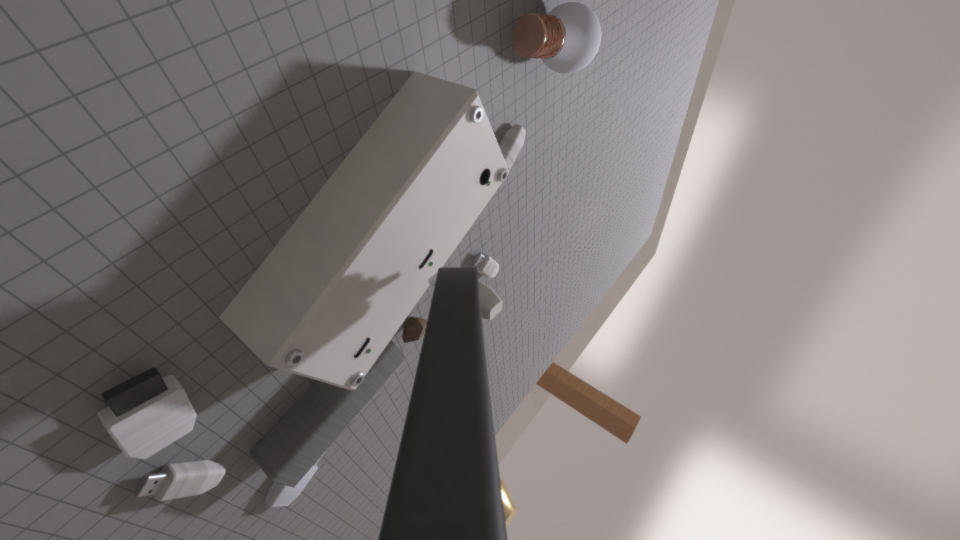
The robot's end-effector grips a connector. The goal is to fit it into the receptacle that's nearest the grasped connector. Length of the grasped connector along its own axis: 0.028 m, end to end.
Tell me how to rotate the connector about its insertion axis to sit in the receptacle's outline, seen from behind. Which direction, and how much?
Counterclockwise, 29 degrees

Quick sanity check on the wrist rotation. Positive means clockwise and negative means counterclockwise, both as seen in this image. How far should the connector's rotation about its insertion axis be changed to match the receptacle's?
-29°

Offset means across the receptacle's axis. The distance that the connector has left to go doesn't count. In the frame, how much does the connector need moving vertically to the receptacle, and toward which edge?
3.6 mm, toward the top edge
